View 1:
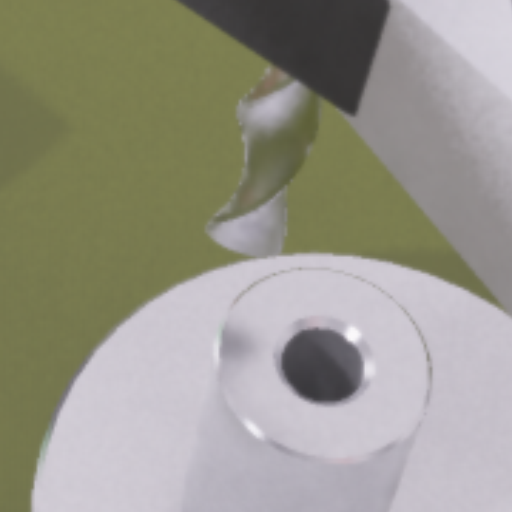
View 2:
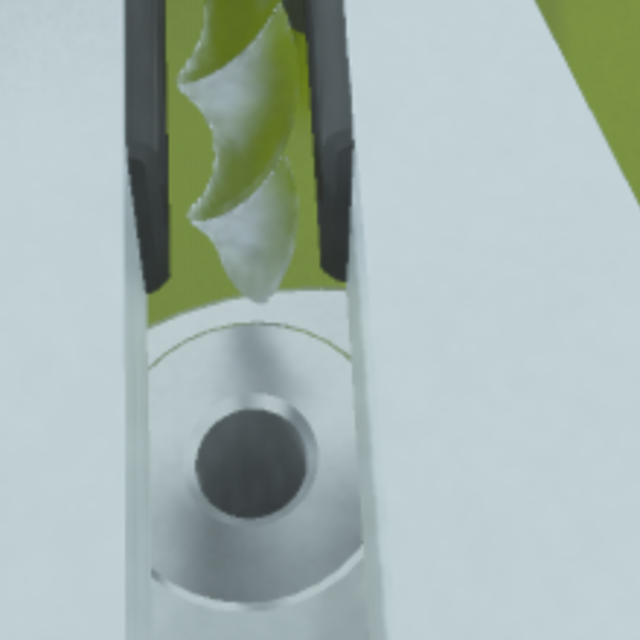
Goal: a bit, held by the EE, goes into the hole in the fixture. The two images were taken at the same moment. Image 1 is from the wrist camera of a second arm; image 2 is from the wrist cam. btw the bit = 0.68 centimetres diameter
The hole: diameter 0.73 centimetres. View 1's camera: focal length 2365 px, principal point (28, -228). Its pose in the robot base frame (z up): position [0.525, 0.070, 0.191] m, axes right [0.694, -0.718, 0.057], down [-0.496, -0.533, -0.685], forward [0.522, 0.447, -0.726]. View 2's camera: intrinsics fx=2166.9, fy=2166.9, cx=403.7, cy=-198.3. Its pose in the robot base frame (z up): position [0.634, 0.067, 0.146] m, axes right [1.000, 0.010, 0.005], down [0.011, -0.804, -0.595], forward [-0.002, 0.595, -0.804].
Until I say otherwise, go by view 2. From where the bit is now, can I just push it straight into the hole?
No. Shift the bit 1.4 mm left and 10.0 mm to the near side. Then guide it straight in.
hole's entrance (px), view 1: (323, 360)
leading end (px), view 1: (243, 238)
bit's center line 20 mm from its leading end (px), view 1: (282, 98)
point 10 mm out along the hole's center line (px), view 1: (341, 299)
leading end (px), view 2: (245, 257)
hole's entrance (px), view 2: (250, 458)
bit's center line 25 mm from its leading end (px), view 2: (237, 67)
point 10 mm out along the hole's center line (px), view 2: (242, 400)
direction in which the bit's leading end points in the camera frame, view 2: [-0.04, 0.58, 0.81]
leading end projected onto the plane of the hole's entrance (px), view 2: (251, 310)
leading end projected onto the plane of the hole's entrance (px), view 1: (231, 289)
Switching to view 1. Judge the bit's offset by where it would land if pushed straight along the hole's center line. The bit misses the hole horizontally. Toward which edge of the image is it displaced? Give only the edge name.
left
